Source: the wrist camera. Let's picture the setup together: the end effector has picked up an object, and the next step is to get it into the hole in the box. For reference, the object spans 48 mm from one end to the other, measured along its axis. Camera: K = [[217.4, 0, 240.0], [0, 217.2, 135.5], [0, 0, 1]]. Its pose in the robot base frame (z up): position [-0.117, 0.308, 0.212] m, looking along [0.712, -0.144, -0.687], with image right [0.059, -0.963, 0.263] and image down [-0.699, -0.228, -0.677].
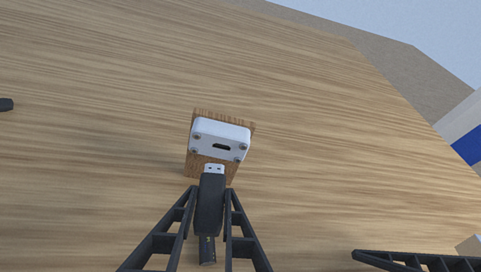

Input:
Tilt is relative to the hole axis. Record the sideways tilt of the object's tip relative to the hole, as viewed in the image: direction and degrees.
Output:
Left, 3°

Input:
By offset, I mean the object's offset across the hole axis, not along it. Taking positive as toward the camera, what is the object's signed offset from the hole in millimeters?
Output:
+5 mm

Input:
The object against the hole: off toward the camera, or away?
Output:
toward the camera

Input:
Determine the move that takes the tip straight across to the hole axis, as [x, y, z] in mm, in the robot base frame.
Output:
[0.0, -3.1, -4.6]

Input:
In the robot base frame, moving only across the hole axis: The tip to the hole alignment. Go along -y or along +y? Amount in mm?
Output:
3 mm -y

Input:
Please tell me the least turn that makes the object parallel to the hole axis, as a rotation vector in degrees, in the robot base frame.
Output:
[0, 4, -3]

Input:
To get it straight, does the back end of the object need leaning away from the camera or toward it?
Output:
Toward the camera

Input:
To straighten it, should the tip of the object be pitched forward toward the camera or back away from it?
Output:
The tip should be pitched back away from the camera.

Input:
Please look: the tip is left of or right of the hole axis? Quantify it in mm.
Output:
3 mm left

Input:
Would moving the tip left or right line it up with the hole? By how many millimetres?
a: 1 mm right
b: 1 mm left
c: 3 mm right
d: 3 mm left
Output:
c

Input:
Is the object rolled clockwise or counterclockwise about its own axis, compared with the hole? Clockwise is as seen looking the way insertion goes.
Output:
Counterclockwise

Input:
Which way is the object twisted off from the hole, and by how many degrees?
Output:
Counterclockwise, 8°
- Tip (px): (214, 165)
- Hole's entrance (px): (221, 146)
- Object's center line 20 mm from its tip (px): (211, 190)
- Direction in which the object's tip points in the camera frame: [0.02, -0.75, 0.66]
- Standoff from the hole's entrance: 23 mm
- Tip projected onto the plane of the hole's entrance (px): (219, 142)
